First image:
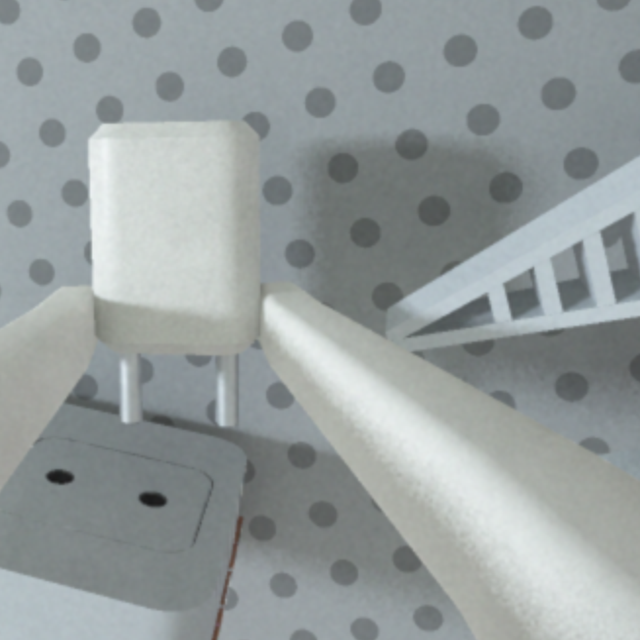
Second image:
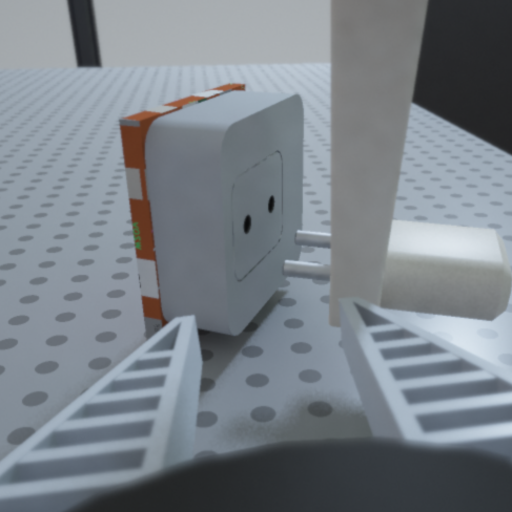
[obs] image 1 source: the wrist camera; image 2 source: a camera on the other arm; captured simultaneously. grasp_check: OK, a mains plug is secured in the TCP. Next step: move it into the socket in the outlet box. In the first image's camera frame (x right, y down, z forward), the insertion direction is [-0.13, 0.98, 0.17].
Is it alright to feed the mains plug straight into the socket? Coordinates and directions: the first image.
No. Tilt the mains plug's rear end 9° right and 4° closer to the camera, pivoting on its tip. Turn it 4° clockwise, as seen from its rear end. Move the mains plug 12 mm left and 4 mm closer to the camera. Then push it straight in.
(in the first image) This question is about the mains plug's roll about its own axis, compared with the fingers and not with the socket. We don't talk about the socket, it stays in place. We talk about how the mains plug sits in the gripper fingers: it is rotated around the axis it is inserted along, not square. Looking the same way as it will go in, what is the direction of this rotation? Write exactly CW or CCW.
CW
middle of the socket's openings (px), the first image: (106, 488)
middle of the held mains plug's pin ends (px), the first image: (179, 423)
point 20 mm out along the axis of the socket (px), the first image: (118, 391)
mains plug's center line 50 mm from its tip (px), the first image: (174, 166)
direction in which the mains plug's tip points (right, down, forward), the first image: [0.02, 0.99, 0.11]
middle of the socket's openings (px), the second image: (259, 213)
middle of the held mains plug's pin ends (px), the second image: (289, 252)
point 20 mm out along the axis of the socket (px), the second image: (323, 221)
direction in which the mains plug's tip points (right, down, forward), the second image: [-0.98, -0.12, 0.15]
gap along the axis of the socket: 14 mm
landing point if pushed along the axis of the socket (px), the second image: (245, 245)
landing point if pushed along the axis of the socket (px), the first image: (170, 487)
